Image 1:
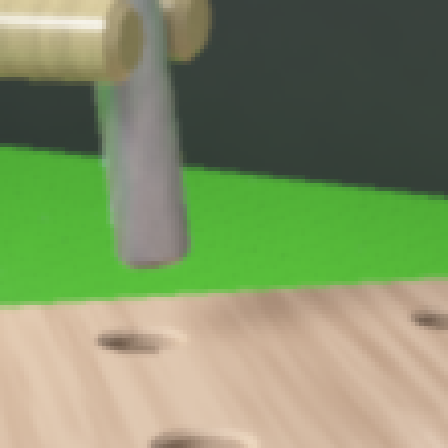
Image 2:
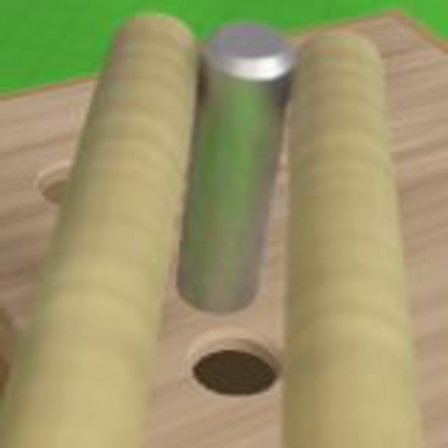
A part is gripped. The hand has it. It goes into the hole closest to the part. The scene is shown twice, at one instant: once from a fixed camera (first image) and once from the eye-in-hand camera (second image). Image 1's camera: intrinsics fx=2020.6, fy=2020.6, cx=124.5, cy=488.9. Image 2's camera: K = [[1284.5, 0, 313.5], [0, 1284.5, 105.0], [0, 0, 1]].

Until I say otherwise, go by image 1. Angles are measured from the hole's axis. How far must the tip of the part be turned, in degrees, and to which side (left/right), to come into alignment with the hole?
6.0 degrees, left
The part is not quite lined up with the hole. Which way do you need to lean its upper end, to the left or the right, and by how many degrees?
To the right, 6.0°
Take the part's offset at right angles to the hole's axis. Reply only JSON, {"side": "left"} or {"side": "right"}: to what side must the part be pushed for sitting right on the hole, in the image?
{"side": "left"}
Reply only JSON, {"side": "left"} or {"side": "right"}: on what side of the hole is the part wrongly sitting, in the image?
{"side": "right"}
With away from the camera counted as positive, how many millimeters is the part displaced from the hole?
2.2 mm
